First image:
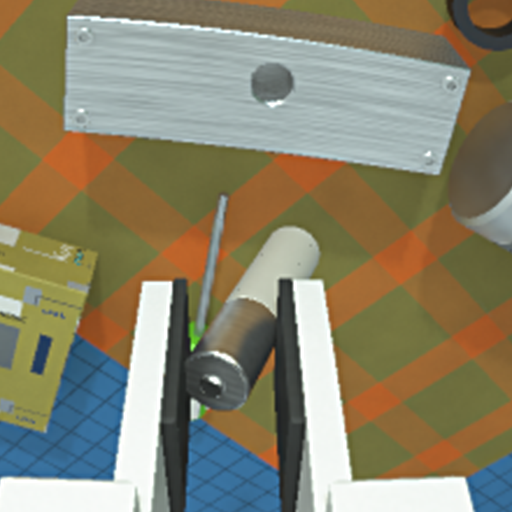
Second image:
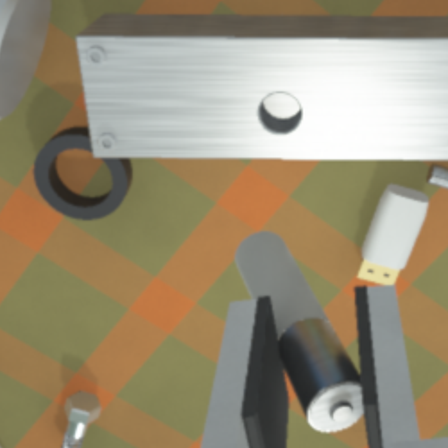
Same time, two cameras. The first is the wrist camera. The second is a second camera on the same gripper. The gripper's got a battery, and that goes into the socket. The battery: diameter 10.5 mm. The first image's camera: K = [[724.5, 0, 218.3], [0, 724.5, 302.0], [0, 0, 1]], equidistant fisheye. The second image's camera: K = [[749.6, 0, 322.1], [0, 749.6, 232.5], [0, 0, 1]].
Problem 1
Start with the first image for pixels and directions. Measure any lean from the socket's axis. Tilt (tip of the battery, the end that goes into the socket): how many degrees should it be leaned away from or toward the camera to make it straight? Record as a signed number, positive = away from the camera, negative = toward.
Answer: -11°
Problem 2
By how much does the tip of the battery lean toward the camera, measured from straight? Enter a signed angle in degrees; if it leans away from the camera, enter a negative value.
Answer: -11°
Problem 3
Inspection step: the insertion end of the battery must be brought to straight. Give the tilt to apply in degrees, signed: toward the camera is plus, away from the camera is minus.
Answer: 11°
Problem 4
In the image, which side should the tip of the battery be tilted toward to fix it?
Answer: Left
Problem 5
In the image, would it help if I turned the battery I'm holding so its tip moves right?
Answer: No
